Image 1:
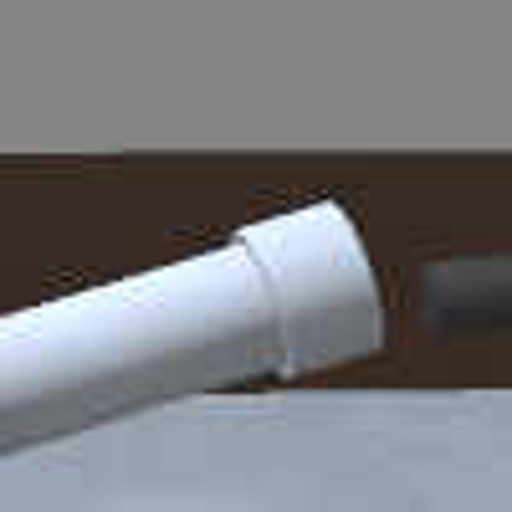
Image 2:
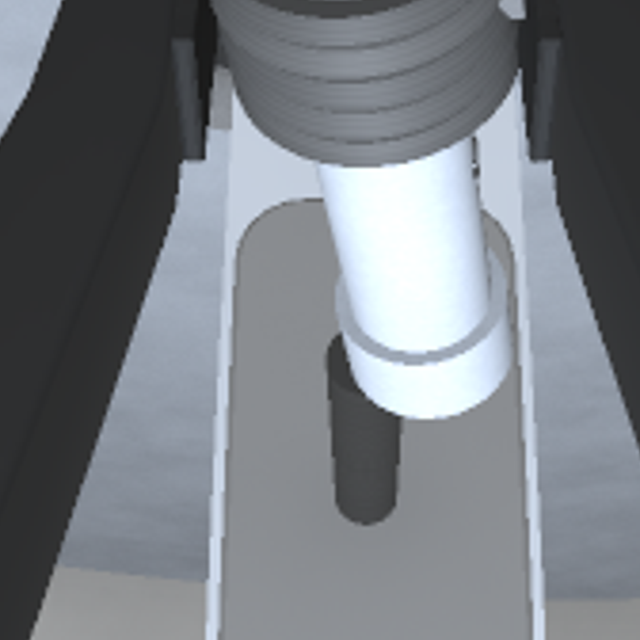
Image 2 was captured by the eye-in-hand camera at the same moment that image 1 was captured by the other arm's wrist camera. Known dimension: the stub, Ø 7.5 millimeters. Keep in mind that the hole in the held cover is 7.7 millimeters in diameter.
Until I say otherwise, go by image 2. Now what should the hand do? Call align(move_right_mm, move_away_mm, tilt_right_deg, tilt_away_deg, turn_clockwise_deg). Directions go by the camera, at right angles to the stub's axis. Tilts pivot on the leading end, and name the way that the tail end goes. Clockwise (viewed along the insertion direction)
align(-6.0, 1.1, 8, -10, 0)
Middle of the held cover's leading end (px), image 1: [355, 276]
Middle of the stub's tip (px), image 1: [429, 301]
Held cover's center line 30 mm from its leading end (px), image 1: [69, 366]
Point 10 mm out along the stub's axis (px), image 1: [330, 311]
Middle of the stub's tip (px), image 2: [365, 358]
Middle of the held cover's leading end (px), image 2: [431, 350]
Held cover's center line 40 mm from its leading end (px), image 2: [379, 73]
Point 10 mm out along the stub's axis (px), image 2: [365, 321]
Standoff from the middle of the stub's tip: 6.1 mm
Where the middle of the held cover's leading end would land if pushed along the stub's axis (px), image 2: [429, 372]
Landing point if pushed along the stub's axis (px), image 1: [415, 270]
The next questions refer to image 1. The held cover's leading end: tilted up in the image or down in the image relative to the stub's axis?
Up
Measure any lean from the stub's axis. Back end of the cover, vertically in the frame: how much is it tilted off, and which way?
12°, down
